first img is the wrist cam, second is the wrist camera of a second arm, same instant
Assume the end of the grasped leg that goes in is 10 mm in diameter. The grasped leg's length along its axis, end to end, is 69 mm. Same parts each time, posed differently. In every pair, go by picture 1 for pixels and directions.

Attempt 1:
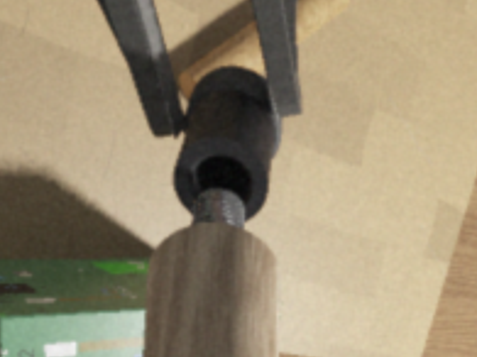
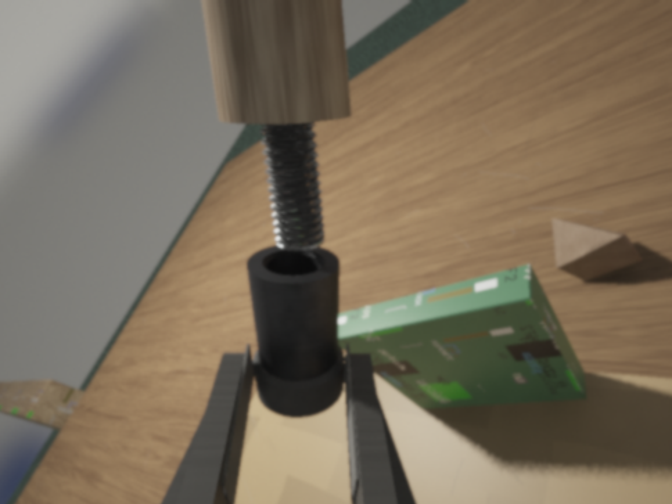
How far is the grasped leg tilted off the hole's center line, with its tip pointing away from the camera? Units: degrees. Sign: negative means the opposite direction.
0
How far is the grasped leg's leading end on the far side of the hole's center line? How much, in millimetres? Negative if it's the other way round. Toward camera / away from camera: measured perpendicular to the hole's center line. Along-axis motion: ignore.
4.3
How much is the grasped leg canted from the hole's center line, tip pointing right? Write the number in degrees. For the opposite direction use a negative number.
-5

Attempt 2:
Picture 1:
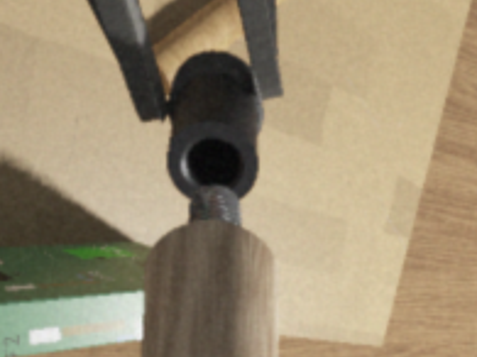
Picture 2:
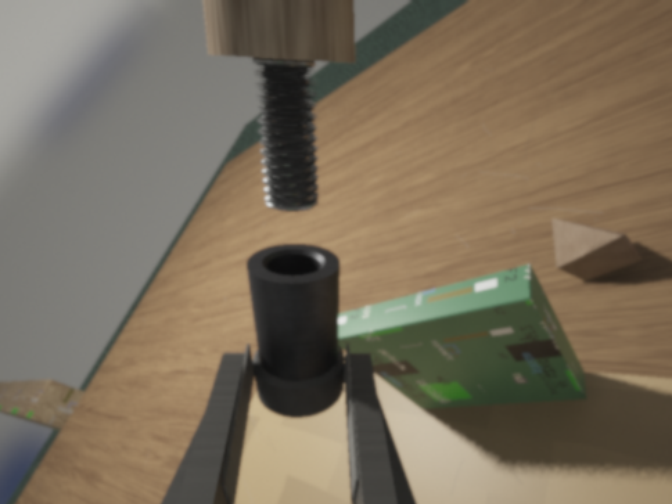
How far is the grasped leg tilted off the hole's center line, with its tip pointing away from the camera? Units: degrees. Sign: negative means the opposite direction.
-1
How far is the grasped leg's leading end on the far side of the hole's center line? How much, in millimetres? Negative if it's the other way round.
3.1
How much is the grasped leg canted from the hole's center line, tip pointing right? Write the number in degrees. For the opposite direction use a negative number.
-1

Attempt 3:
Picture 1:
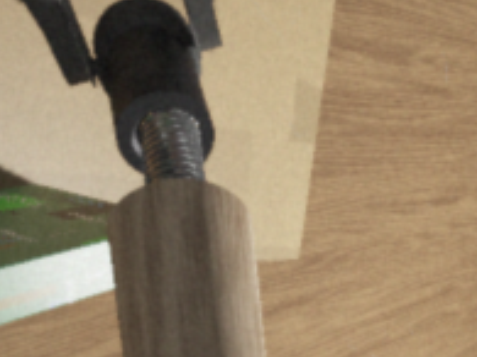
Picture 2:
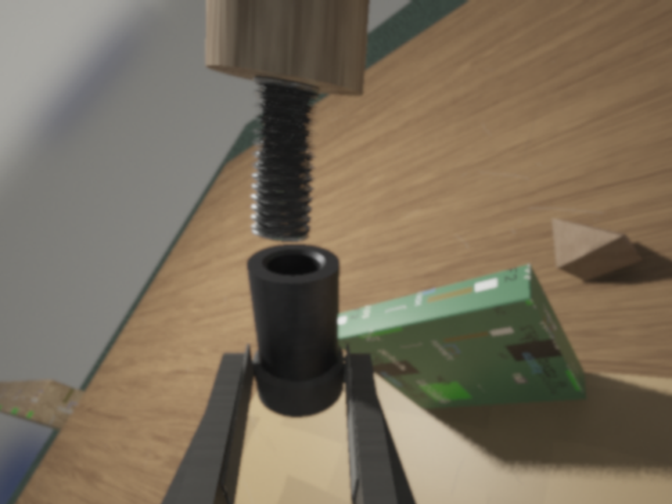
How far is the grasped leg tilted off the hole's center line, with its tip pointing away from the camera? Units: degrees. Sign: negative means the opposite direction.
-8
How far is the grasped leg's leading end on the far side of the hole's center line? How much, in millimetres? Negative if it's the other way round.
-6.2
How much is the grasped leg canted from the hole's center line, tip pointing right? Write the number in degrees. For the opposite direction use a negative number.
5
